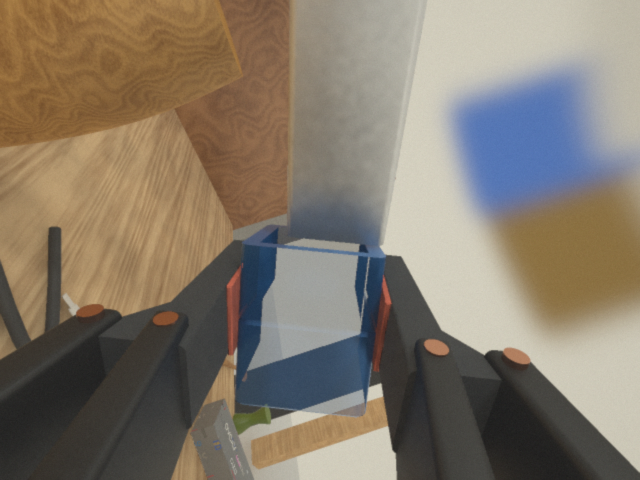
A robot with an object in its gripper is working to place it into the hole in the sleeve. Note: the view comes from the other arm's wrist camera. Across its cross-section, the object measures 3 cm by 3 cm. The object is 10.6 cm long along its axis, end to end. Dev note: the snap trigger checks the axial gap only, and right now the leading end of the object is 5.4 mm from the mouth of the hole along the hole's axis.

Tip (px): (337, 220)

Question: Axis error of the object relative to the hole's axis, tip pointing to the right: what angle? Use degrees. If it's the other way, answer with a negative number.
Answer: +1
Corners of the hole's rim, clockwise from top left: (259, 242), (278, 226), (360, 234), (368, 253)

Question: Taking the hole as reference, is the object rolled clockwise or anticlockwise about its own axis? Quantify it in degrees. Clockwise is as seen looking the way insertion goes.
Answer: Clockwise, 1°

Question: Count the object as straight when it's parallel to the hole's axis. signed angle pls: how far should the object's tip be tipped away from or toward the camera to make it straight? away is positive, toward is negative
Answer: -19°

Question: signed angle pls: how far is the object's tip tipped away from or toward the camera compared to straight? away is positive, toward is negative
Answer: +19°
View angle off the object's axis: 64°
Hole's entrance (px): (317, 238)
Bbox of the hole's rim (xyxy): [259, 226, 368, 253]
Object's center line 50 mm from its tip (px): (353, 52)
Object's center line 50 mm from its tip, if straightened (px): (353, 63)

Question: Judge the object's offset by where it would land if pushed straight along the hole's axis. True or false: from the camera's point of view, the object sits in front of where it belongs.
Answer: False

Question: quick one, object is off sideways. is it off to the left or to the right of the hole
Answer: to the right

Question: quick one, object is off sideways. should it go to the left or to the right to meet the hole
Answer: to the left
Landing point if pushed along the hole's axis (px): (335, 235)
